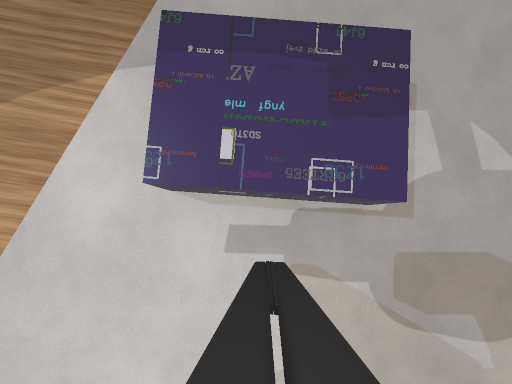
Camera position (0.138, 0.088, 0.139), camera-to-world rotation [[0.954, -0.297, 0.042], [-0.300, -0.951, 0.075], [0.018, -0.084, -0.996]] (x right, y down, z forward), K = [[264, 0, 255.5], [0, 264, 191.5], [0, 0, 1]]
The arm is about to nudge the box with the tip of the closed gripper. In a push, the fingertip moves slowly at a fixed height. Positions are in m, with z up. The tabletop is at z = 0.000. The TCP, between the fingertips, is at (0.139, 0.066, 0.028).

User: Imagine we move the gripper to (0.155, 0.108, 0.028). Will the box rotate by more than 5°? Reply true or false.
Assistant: false

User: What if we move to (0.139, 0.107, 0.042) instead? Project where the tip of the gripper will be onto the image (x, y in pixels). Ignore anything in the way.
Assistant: (238, 165)

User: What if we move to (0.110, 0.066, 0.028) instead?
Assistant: (201, 287)
